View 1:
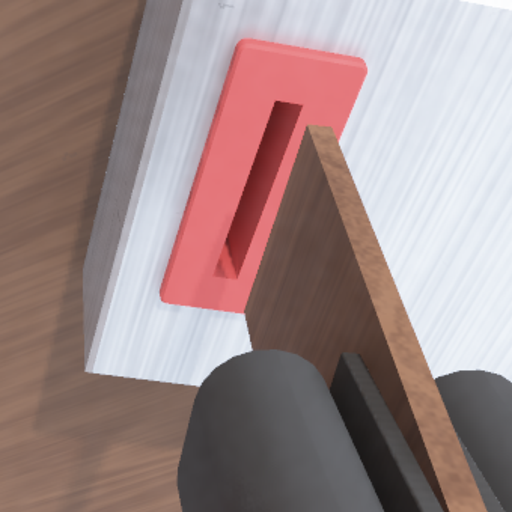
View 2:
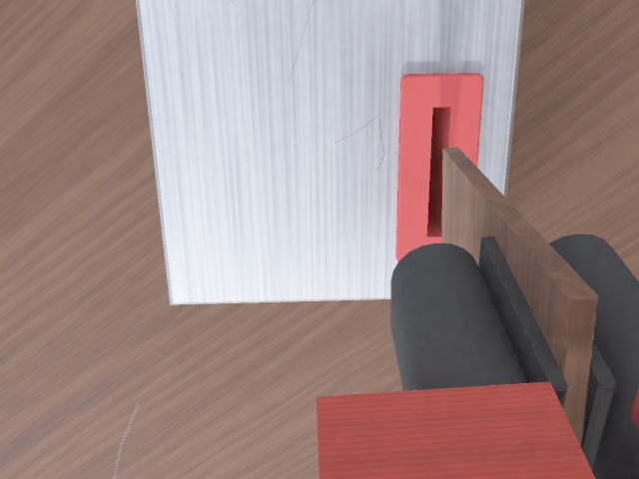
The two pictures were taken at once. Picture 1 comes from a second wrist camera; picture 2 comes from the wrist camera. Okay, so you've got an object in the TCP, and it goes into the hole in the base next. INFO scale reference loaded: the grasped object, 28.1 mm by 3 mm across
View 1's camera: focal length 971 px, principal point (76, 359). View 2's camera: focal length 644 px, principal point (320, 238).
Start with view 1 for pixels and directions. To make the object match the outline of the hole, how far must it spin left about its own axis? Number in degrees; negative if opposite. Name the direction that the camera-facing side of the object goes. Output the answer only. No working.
-2
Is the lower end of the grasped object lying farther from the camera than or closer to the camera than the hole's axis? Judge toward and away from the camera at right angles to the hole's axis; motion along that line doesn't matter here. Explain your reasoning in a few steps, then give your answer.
View 1: tip at (284, 225), hole at (254, 196)
View 2: tip at (449, 216), hole at (438, 174)
Let g be the gap along the axis, d the offset away from view 1's camera, and s the offset to the right in view 1
s ≈ 2.7 mm
In view 1 it looks 4.3 mm out along the axis: 0.58 g + 0.82 d - 0.01 s = 4.3
In view 2 it looks 8.1 mm out along the axis: 0.33 g - 0.94 d - 0.1 s = 8.1
Solving: g = 13.4 mm, d = -4.2 mm
Answer: Closer
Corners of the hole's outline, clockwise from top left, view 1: (275, 100), (303, 105), (237, 279), (212, 276)
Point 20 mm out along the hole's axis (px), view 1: (278, 289)
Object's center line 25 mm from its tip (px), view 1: (324, 364)
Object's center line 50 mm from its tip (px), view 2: (530, 348)
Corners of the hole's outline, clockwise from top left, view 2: (432, 107), (450, 106), (443, 236), (426, 237)
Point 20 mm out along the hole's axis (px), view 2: (459, 203)
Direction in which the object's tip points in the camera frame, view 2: [-0.02, -0.36, 0.93]
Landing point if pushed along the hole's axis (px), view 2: (436, 196)
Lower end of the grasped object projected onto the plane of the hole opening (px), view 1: (267, 166)
